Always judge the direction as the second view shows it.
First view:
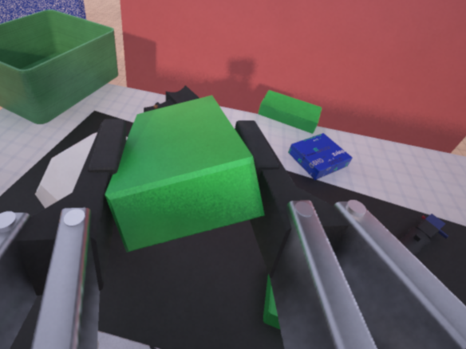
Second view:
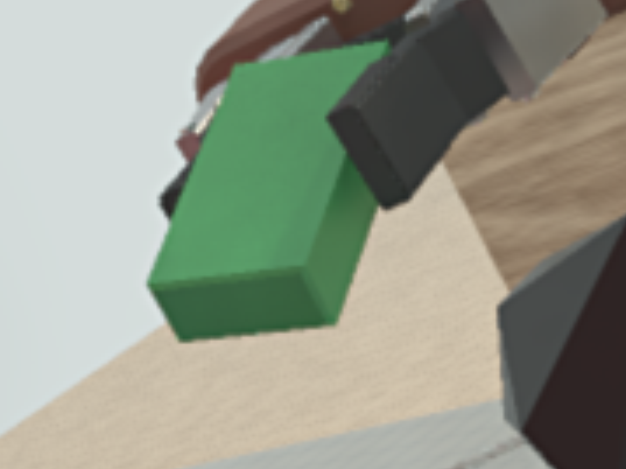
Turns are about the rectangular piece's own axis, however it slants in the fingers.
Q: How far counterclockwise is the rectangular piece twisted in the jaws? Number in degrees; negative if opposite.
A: -16
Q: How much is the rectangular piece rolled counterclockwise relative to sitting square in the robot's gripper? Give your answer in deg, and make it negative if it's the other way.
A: -16
